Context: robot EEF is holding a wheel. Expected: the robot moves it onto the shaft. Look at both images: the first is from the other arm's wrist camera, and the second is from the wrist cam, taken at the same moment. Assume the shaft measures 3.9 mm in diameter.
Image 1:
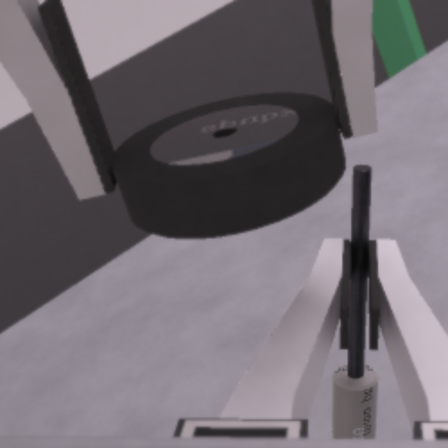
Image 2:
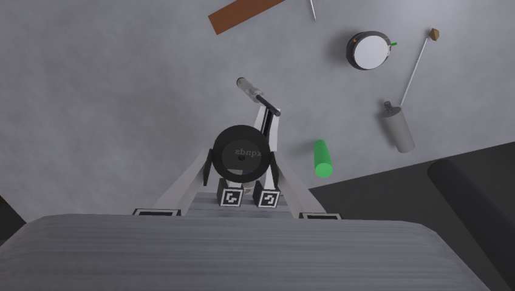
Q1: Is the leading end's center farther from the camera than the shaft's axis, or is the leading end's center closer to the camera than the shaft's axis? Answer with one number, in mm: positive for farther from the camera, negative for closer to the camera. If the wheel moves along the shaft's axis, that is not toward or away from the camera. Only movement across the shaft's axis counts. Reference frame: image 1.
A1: -25.2
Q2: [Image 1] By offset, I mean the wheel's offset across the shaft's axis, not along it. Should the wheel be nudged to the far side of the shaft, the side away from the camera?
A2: Yes
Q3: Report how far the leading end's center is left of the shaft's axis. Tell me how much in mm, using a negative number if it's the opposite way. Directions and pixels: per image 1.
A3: 22.3
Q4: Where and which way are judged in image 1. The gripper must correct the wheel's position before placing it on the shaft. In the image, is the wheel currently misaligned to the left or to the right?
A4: To the left
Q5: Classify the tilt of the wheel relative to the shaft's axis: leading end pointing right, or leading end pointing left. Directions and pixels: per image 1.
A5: Right
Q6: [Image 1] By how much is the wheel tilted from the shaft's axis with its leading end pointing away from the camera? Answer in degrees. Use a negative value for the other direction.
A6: 2
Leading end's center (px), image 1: (239, 186)
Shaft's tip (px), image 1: (362, 167)
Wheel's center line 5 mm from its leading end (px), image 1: (232, 159)
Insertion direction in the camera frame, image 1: [-0.04, 0.91, 0.42]
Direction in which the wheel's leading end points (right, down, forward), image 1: [0.16, 0.87, 0.46]
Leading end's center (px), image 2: (241, 151)
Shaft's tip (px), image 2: (278, 114)
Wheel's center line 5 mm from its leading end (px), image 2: (241, 154)
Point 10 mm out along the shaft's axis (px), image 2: (283, 118)
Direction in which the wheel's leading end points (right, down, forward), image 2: [-0.05, -0.42, 0.91]
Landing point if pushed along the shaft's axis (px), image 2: (239, 147)
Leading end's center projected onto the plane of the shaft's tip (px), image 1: (241, 218)
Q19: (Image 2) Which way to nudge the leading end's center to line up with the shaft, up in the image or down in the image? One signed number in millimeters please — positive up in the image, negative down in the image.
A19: 21.1
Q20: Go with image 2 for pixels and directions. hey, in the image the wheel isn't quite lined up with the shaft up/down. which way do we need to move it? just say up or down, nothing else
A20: up
